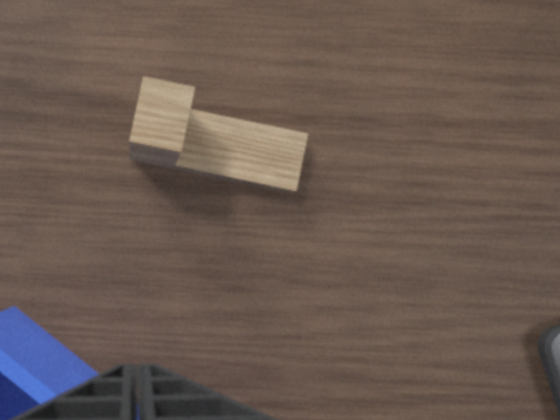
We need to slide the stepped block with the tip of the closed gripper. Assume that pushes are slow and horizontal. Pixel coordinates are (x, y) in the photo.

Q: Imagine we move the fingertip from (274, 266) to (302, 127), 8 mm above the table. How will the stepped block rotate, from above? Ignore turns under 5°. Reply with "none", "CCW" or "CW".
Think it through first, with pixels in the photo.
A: In the photo, it goes mostly up.
The center of mass is at (192, 136). Projected to the push's height, it's at (190, 140).
The push's line passes right of the center of mass.
Pushing up, right of the center of mass, turns it counterclockwise.
Answer: CCW
